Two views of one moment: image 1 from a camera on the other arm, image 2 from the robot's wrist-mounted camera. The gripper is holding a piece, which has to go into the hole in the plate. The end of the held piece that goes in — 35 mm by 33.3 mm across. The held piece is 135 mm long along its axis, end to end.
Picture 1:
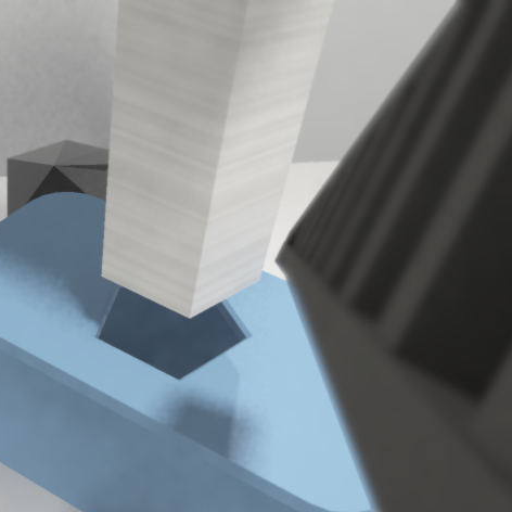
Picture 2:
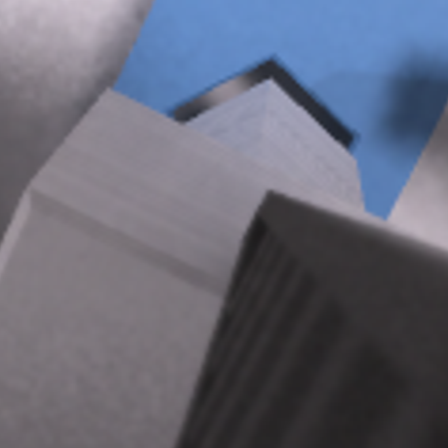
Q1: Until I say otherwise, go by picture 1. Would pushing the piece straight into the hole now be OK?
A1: Yes. It's lined up and straight, so push it straight in.
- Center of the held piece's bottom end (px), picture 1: [179, 261]
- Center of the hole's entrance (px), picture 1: [170, 317]
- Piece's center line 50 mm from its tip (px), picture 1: [215, 39]
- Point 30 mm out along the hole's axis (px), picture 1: [186, 214]
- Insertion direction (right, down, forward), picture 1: [-0.14, 0.75, 0.65]
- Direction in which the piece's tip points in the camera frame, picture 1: [-0.14, 0.75, 0.65]
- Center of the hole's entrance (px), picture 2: [258, 154]
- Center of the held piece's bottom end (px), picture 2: [256, 176]
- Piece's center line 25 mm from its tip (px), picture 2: [250, 215]
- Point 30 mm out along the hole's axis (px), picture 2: [253, 195]
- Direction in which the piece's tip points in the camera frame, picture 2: [0.05, -0.13, 0.99]
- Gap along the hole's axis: 17 mm
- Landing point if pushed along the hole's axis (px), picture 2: [259, 153]
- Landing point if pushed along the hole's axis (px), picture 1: [170, 317]
